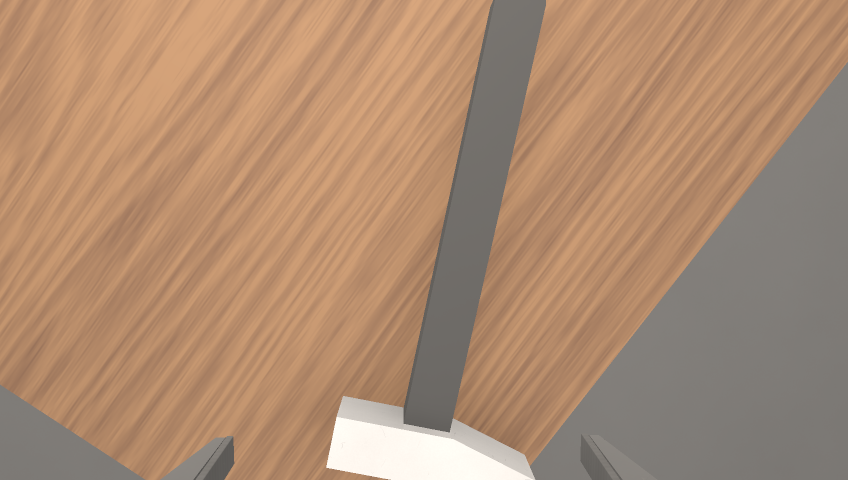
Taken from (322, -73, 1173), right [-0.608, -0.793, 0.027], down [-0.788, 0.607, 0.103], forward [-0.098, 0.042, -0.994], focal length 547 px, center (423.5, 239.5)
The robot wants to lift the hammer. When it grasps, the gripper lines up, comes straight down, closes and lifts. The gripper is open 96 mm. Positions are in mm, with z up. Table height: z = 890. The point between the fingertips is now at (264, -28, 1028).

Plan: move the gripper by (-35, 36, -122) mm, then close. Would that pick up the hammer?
Yes.

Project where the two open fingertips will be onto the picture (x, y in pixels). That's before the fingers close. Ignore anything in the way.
(299, 426) and (488, 425)

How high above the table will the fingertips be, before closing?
16 mm
